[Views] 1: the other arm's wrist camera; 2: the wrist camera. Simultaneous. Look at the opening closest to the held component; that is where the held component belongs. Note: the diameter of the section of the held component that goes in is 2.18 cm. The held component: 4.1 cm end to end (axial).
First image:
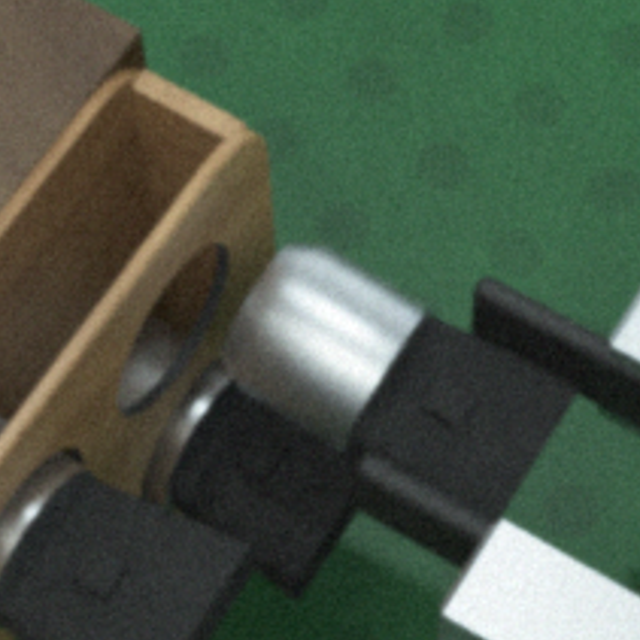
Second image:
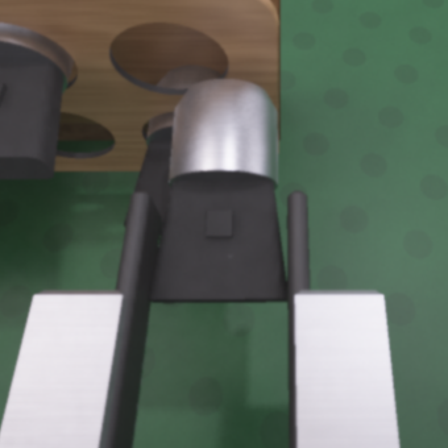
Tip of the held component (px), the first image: [257, 299]
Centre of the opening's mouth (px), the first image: [174, 330]
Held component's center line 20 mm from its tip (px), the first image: [388, 381]
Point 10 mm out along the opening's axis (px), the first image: [241, 368]
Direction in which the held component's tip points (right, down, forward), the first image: [-0.85, -0.53, 0.07]
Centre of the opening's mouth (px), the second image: [169, 62]
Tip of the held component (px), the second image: [227, 97]
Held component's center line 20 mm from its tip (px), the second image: [223, 187]
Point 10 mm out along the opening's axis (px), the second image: [164, 101]
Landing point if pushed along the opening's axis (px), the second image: [228, 80]
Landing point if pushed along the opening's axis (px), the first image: [228, 283]
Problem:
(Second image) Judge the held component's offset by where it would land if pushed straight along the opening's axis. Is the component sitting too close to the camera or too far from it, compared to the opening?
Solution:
Too far
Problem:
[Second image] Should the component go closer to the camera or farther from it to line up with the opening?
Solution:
Closer
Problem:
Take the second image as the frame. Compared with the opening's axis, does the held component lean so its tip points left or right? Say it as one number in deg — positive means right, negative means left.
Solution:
-2
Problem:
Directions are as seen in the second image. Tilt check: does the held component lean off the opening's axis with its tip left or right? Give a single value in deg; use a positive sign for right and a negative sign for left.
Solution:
-2
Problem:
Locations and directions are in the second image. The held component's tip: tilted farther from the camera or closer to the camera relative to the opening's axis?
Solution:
Closer
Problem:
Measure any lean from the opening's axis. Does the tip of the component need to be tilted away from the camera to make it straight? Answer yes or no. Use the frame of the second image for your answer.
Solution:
yes
